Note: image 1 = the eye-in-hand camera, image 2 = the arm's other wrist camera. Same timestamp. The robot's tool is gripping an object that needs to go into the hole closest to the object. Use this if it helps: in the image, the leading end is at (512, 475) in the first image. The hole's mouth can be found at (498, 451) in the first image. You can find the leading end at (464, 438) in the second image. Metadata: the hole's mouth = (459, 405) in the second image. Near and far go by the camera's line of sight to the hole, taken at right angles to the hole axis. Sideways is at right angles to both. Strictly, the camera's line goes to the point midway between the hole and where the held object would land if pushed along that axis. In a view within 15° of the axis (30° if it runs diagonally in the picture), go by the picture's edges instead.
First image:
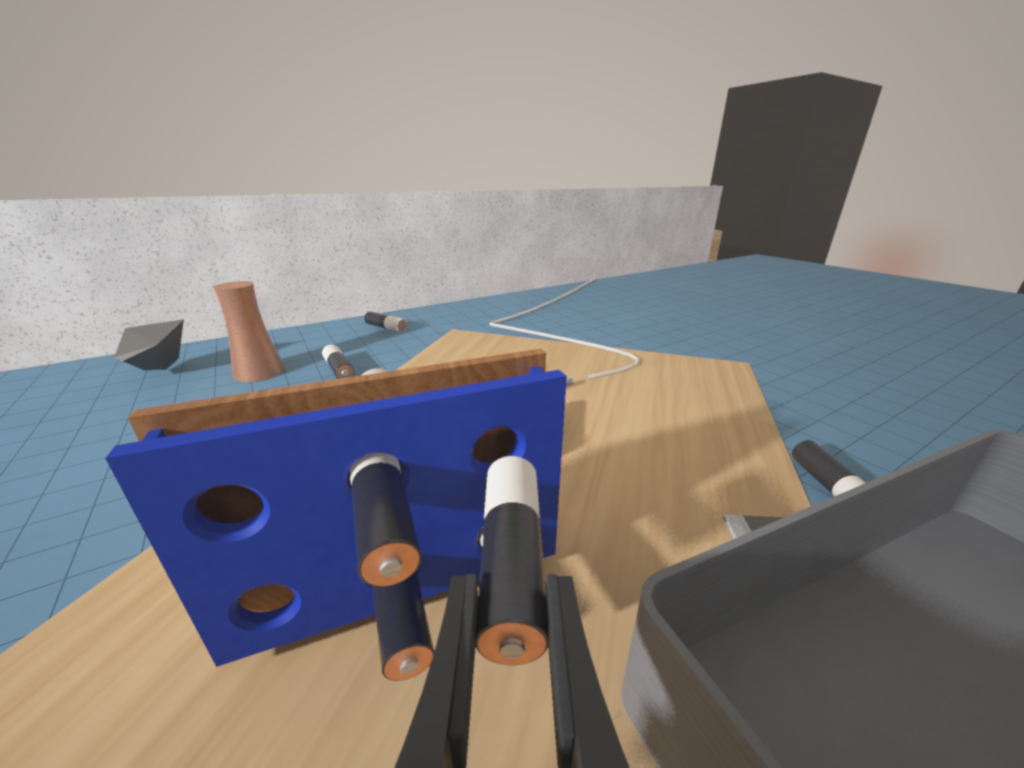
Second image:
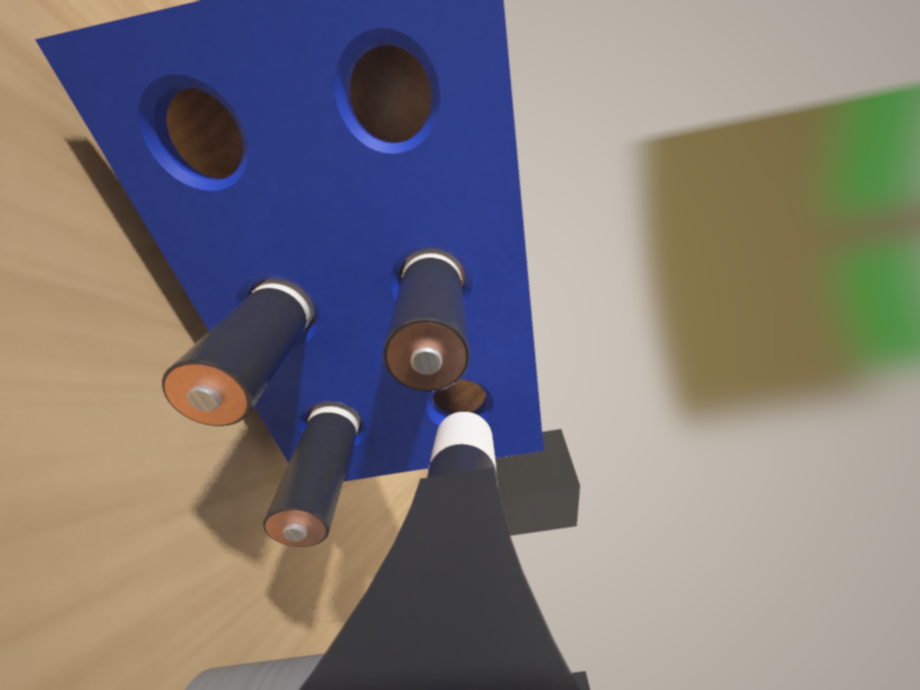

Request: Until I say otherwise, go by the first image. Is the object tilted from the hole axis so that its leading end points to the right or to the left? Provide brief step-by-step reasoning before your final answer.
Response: Leading end at (512, 475)
50 mm back along its center line: (512, 645)
If it were straight, that would be at (605, 626)
The difference has a component of 88.5 px to the left
At about 5.27 px/mm, that's 88.5 / 5.27 = 16.8 mm
Its rear end leans asin(16.8 / 50) = 20° that way, so its leading end points to the right
So: Right

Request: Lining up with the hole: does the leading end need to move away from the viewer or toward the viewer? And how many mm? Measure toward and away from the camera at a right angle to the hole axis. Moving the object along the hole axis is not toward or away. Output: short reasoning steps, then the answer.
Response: The first image: leading end at (512, 475), hole at (498, 451)
The second image: leading end at (464, 438), hole at (459, 405)
Let g be the gap along the axis, d the offset away from the first image's camera, and s the offset to the right in the first image
s ≈ -0.3 mm
In the first image it looks 8.1 mm out along the axis: 0.64 g + 0.77 d = 8.1
In the second image it looks 0.6 mm across the axis (right is positive): -0.85 d + 0.53 s = 0.6
Solving: g = 13.7 mm, d = -0.9 mm
So: Away, 0.9 mm
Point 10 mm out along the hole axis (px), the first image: (509, 469)
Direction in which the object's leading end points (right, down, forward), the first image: [0.00, -0.45, 0.89]
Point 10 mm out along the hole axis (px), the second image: (461, 430)
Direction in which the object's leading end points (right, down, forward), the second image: [0.03, -0.17, 0.99]
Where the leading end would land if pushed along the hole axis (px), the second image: (461, 403)
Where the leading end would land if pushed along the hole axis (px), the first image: (496, 450)

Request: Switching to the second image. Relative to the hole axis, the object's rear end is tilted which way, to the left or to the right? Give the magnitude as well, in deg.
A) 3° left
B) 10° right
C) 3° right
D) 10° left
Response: A

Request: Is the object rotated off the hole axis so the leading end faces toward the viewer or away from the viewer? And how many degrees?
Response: Away, 21°

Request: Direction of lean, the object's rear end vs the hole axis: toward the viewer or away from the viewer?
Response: Toward
